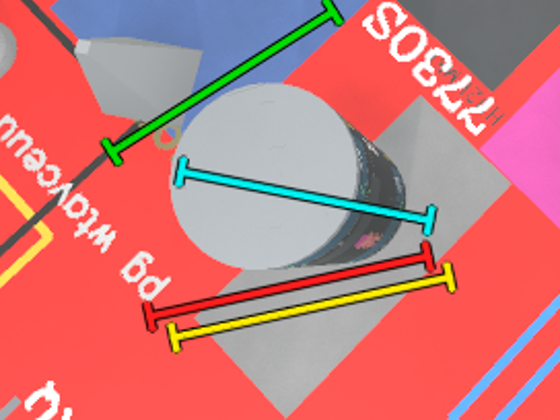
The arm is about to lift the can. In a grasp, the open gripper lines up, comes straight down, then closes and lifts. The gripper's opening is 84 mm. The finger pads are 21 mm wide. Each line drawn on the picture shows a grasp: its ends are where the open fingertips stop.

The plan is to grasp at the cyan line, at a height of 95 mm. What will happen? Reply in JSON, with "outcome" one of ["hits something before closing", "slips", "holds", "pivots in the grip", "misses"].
{"outcome": "holds"}
